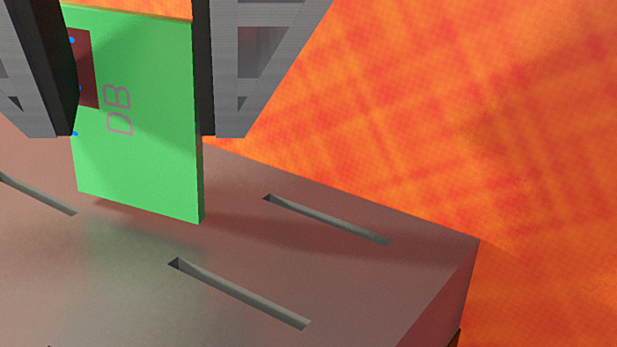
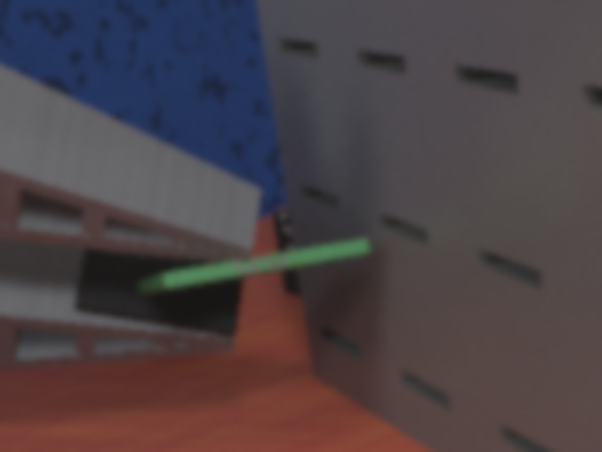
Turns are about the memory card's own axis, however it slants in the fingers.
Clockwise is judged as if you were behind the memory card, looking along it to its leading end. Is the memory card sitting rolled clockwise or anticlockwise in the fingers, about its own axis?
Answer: clockwise
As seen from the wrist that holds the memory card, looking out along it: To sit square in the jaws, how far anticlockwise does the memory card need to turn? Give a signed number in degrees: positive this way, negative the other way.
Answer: 27
